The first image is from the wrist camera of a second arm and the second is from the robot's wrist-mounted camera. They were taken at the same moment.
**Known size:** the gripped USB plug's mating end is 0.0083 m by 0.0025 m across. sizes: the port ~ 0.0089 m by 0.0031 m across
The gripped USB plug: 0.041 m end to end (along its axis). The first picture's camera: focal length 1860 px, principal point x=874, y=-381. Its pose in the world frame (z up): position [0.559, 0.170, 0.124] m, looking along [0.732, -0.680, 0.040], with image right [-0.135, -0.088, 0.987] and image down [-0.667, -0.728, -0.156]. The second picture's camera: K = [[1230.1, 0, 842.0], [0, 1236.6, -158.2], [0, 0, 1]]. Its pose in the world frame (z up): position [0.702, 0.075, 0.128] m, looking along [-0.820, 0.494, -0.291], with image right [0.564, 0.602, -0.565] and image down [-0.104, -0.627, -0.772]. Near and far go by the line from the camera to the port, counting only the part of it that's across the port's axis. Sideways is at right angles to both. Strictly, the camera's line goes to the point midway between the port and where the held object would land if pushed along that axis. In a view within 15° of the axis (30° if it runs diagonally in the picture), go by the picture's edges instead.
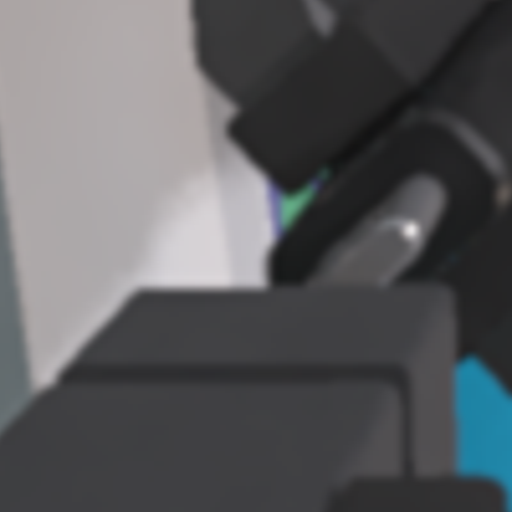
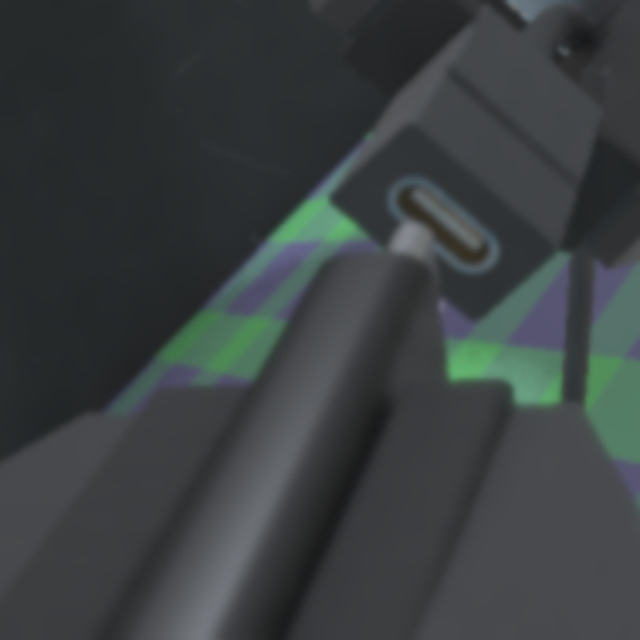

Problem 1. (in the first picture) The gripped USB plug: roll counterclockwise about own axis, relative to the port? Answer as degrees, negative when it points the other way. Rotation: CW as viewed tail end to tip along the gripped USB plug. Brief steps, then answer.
Across its tip, its midline runs from x=336, y=264 to x=369, y=299
Matched to the port, that would run from x=352, y=258 to x=353, y=305
So it's rolled about 42° clockwise
=> -42
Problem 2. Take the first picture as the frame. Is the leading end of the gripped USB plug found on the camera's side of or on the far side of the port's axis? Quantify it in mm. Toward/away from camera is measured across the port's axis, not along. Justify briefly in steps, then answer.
The first picture: tip at x=352, y=281, port at x=293, y=384
The second picture: tip at x=420, y=271, port at x=443, y=225
Let g be the gap along the axis, d the offset away from the first picture's camera, and s the offset to the right in the first picture
s ≈ -0.4 mm
In the first picture it looks 5.5 mm out along the axis: 0.51 g - 0.86 d = 5.5
In the second picture it looks 3.4 mm out along the axis: 0.59 g + 0.78 d + 0.21 s = 3.4
Solving: g = 8.0 mm, d = -1.6 mm
=> camera's side, 1.6 mm
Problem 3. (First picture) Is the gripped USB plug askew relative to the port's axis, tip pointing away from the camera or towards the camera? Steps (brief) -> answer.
Tip at x=352, y=281
30 mm back along its center line: x=462, y=108
If it were straight, that would be at x=478, y=96
The difference has a component of 19.0 px away from the camera
At about 14.31 px/mm, that's 19.0 / 14.31 = 1.3 mm
Its tail end leans asin(1.3 / 30) = 2° that way, so its tip points towards the camera
=> towards
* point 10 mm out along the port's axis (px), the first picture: x=353, y=295
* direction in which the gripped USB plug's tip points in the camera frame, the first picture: [0.03, 0.04, -1.00]
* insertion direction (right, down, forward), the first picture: [-0.01, 0.07, -1.00]
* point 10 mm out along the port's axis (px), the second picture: x=402, y=307
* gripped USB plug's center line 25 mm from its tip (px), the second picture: x=276, y=586
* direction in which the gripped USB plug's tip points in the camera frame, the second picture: [-0.03, -0.31, 0.95]
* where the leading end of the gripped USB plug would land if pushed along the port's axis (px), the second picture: x=452, y=208
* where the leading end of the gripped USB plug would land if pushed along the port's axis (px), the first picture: x=304, y=352
